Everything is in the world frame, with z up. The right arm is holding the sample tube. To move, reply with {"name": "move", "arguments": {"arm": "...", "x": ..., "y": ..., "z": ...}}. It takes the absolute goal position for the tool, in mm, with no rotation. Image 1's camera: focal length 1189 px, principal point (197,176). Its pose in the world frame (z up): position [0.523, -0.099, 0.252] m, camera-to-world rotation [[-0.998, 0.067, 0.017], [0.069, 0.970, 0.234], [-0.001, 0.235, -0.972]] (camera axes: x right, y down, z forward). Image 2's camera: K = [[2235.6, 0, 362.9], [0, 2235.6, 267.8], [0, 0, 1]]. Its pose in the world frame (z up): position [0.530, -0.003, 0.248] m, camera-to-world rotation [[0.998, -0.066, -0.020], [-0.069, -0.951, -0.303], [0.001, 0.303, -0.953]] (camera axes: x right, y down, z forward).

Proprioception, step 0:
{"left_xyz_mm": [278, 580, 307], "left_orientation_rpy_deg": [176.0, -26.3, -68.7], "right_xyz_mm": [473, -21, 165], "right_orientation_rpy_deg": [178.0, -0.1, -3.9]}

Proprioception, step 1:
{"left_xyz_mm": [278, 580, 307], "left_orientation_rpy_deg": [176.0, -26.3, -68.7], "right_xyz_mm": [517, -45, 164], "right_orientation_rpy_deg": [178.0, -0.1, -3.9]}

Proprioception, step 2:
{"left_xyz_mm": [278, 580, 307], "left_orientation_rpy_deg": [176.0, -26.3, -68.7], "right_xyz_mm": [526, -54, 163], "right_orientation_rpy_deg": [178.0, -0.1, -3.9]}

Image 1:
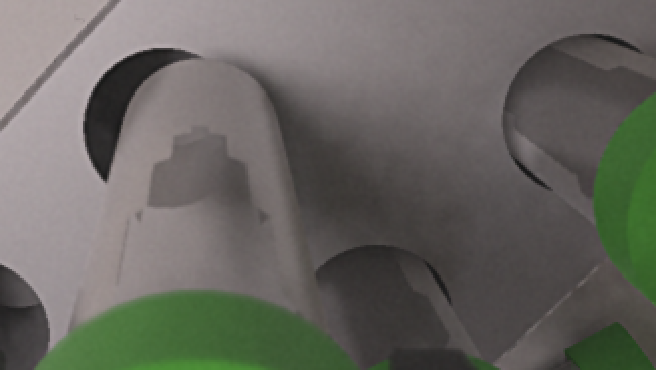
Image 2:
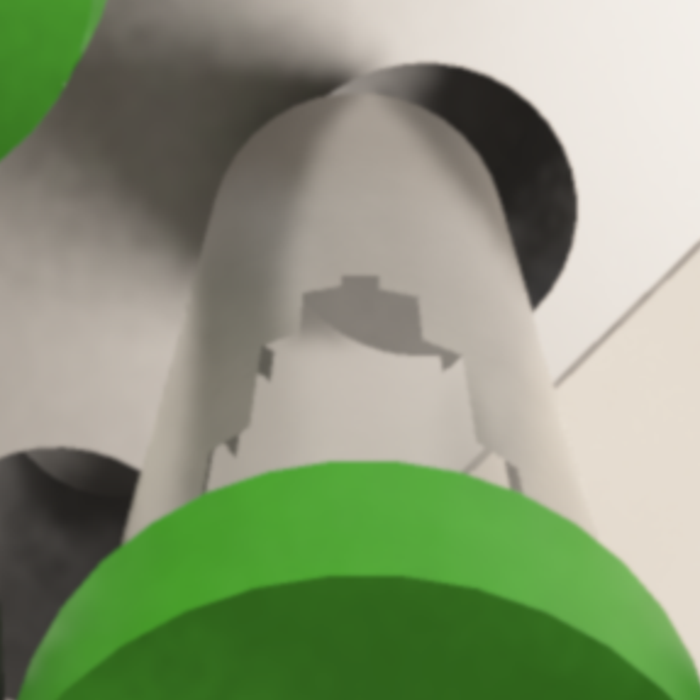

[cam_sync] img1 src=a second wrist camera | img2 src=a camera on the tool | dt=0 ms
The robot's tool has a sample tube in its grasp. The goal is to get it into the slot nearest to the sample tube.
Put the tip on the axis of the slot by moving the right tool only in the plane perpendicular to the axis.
{"name": "move", "arguments": {"arm": "right", "x": 532, "y": -54, "z": 163}}

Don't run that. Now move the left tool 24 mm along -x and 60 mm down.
{"name": "move", "arguments": {"arm": "left", "x": 254, "y": 580, "z": 247}}
